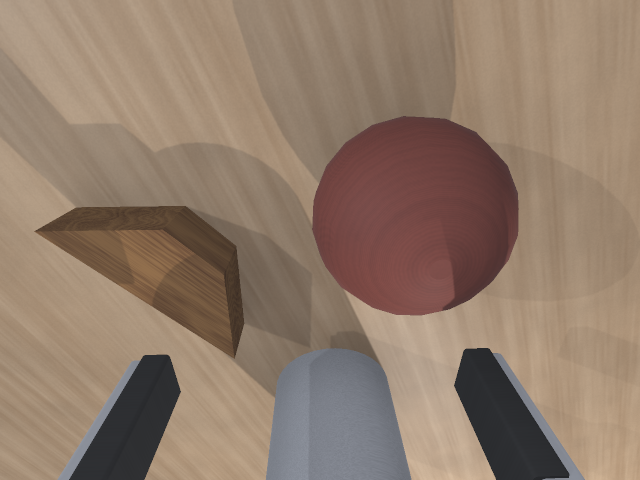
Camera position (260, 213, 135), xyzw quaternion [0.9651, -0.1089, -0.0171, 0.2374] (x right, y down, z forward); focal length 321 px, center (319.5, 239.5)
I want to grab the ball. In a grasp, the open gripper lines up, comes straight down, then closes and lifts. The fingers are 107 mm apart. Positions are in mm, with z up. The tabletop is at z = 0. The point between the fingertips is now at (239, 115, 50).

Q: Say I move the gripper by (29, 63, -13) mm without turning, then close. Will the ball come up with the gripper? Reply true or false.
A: true

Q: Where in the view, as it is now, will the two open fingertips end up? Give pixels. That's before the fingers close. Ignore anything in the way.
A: (191, 190) and (528, 185)

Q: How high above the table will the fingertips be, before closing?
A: 37 mm
